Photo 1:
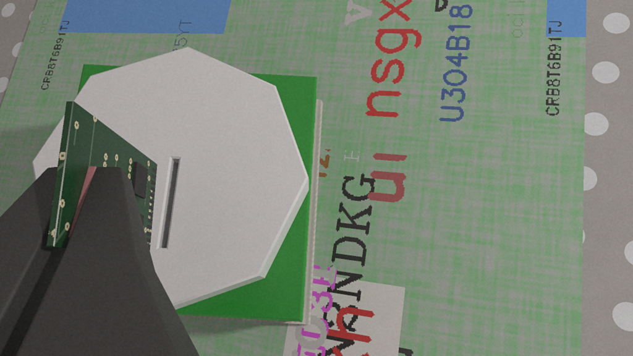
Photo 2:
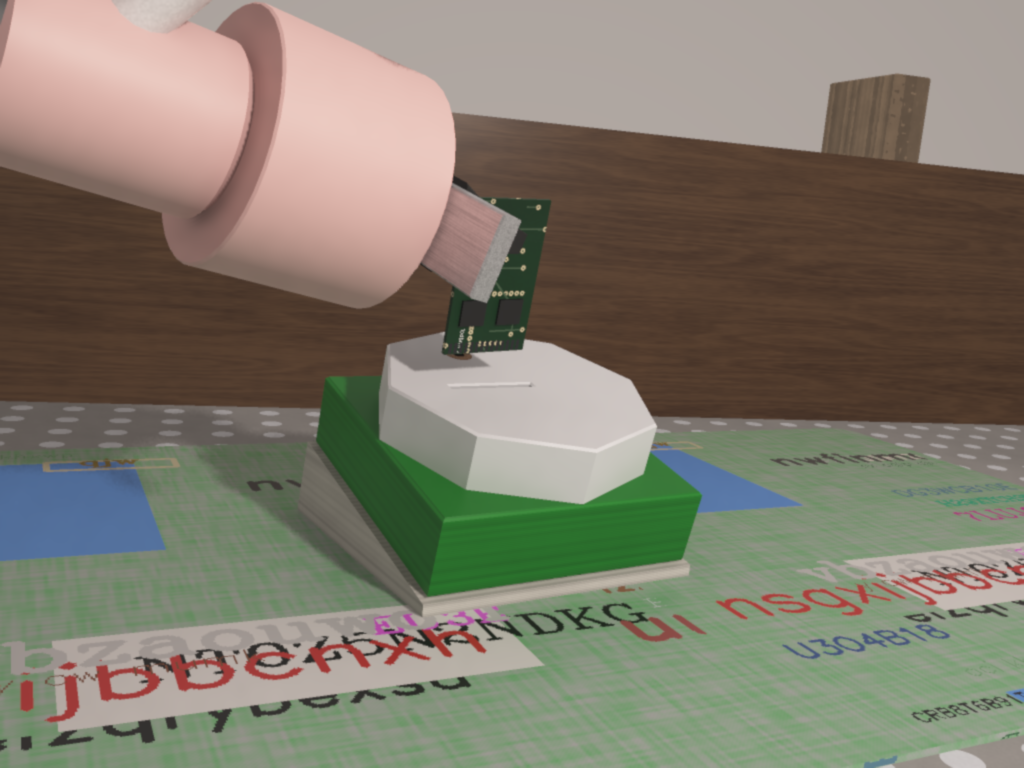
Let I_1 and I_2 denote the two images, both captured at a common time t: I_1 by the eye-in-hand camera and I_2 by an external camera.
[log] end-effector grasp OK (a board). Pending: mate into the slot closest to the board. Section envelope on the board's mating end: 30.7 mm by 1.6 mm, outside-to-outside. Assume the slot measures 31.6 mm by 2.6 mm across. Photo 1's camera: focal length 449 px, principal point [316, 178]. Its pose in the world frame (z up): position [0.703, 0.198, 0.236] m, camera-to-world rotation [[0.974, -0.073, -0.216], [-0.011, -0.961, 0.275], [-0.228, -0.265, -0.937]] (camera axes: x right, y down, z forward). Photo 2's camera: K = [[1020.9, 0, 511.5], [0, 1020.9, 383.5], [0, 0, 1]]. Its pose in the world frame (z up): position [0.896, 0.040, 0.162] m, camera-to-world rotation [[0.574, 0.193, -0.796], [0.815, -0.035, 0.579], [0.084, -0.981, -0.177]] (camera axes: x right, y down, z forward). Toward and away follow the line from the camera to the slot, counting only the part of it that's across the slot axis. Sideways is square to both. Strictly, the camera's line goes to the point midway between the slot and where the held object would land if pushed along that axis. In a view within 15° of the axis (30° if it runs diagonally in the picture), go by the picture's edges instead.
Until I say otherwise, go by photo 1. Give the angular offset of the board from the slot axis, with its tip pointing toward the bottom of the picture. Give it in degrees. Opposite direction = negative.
-2
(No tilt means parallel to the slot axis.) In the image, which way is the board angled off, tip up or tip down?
Tip up
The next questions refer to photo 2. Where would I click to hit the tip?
[482, 351]
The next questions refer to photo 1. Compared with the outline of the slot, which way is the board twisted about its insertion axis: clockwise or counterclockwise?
It's twisted counterclockwise.
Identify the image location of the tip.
[151, 211]
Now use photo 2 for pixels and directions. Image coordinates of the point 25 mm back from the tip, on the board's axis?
[495, 279]
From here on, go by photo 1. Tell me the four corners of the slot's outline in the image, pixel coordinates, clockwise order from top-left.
[171, 157], [178, 158], [166, 248], [158, 247]
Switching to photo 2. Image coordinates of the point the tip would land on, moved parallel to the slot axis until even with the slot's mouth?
[476, 384]
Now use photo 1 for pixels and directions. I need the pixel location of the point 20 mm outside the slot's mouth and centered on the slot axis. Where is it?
[148, 187]
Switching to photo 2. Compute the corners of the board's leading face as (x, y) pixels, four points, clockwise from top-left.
[441, 353], [519, 348], [522, 350], [443, 355]
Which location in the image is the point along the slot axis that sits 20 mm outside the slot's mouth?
[504, 330]
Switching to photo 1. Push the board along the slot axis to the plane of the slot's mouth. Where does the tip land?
[162, 217]
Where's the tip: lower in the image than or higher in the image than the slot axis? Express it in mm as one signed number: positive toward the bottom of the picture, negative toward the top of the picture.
5.6
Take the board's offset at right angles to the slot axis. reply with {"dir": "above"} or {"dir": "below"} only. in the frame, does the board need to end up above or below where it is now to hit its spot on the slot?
{"dir": "above"}
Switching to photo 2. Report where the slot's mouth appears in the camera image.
[492, 385]
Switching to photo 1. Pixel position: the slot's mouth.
[168, 201]
